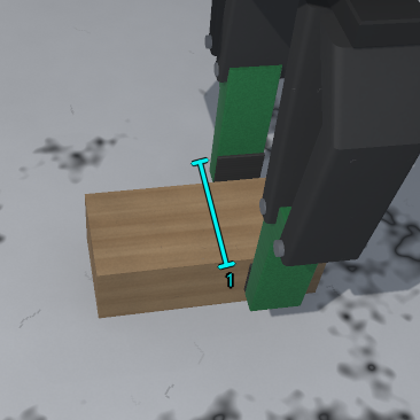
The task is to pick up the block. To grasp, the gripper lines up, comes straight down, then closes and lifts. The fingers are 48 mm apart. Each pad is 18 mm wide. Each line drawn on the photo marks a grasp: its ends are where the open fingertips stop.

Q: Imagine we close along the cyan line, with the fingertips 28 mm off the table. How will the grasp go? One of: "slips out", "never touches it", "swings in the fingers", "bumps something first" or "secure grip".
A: never touches it
